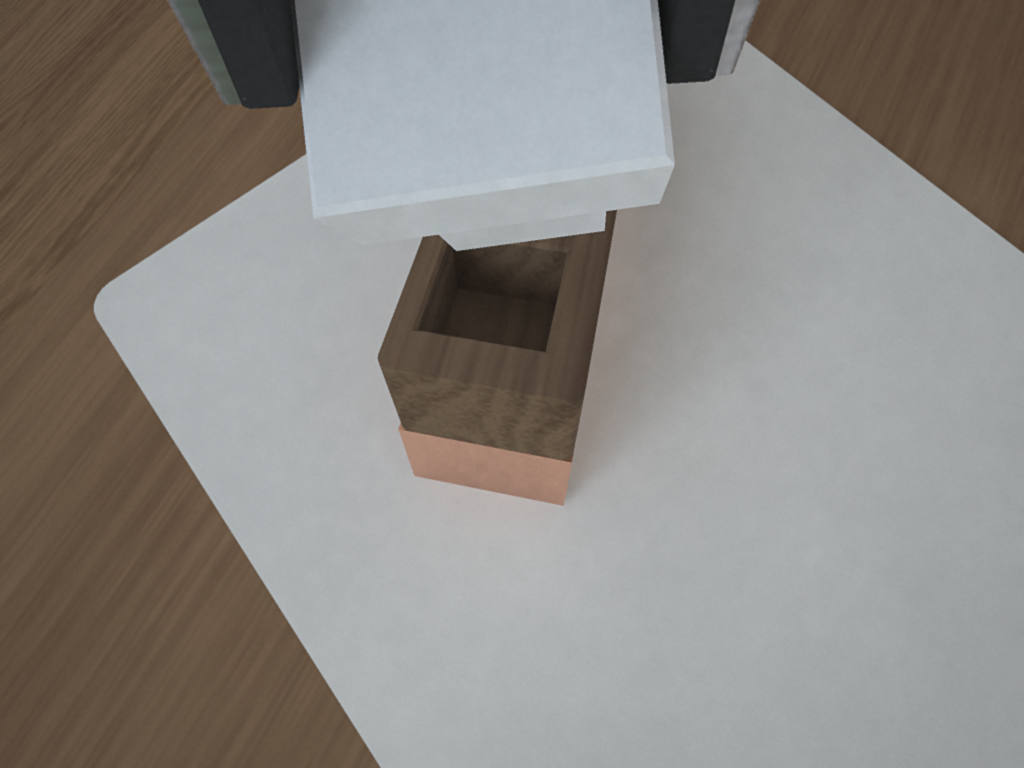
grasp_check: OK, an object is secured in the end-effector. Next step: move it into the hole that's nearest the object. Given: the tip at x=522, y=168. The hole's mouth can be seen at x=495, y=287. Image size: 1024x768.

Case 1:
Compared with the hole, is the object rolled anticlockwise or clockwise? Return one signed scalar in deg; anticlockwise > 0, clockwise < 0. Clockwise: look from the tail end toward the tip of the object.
16
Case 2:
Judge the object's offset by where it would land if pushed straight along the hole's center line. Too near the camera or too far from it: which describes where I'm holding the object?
Too far from it.
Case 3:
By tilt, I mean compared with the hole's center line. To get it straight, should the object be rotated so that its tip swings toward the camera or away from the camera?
Toward the camera
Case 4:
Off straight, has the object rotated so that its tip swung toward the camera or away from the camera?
Away from the camera
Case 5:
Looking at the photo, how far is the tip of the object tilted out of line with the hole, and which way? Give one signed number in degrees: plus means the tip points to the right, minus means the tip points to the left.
8°
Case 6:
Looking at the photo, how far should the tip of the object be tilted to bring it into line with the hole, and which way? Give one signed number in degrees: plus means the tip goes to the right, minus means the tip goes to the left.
-8°
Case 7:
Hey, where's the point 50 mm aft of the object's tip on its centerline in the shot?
x=479, y=44
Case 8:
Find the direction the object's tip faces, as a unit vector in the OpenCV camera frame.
[0.13, -0.02, 0.99]
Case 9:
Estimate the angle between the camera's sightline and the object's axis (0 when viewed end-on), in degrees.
19°
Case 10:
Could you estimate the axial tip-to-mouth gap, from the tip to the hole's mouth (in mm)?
32.6 mm
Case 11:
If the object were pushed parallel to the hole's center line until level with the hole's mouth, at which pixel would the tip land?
x=521, y=269
